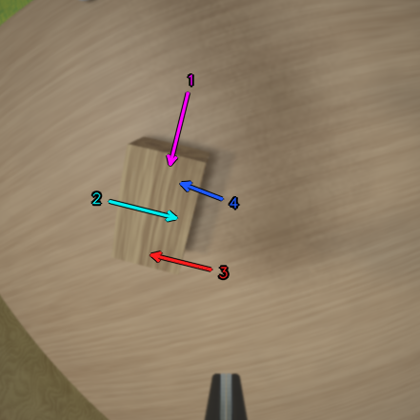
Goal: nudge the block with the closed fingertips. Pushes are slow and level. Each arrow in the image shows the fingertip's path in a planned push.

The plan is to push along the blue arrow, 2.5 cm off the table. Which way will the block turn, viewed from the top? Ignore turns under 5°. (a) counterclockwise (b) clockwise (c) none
a

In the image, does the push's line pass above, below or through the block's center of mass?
Above it

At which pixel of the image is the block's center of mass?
(159, 204)

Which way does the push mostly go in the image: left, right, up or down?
left

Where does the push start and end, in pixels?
From (221, 198) to (181, 183)
